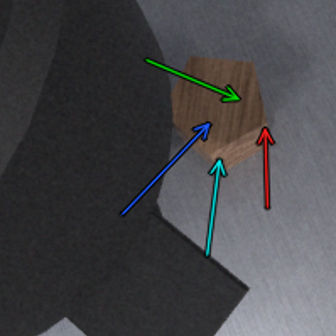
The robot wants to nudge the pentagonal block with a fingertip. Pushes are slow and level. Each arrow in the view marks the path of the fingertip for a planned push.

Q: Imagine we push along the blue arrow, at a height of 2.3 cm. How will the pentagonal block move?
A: It slides along with almost no turn.
